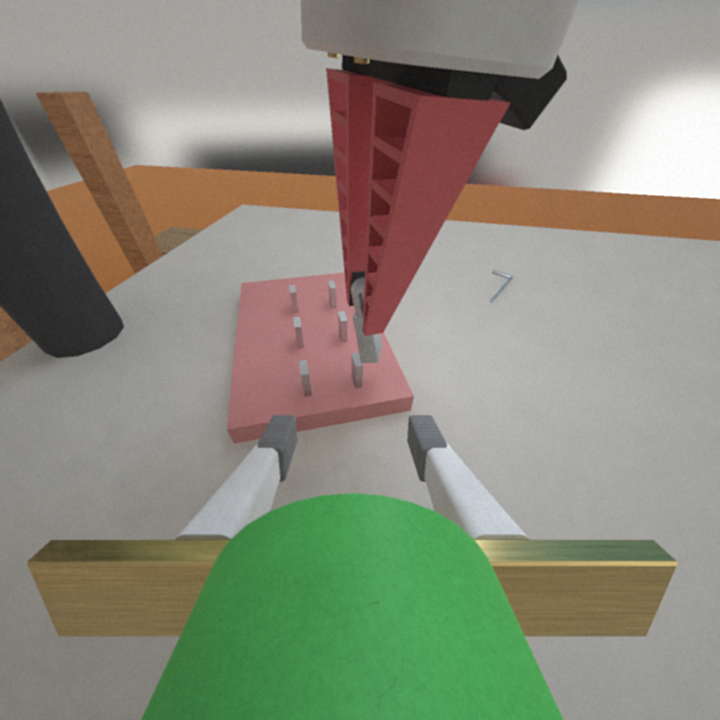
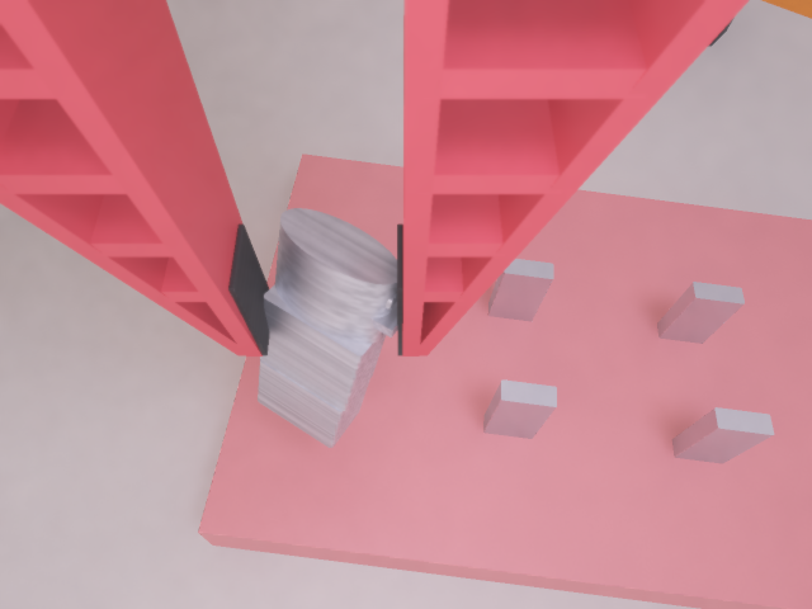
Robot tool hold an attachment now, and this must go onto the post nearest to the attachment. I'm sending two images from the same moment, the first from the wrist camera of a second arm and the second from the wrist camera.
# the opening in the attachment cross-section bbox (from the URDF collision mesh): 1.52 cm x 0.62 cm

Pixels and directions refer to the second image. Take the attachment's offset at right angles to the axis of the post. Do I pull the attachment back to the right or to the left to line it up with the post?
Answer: right

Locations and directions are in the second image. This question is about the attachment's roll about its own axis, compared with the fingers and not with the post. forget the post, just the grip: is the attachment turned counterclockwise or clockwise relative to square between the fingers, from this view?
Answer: clockwise

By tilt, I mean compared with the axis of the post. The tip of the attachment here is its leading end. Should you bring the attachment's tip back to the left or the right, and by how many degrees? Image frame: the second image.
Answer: The right, 10.2°

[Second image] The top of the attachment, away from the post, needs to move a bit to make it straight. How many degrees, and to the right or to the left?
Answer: 10.2° to the left

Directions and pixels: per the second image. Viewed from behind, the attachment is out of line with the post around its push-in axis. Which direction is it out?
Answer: Clockwise

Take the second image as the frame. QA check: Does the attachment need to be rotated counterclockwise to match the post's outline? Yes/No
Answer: Yes

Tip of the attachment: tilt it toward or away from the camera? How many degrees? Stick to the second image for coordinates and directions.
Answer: Away, 5.8°

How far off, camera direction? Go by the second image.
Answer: 11.8 mm too close to the camera.
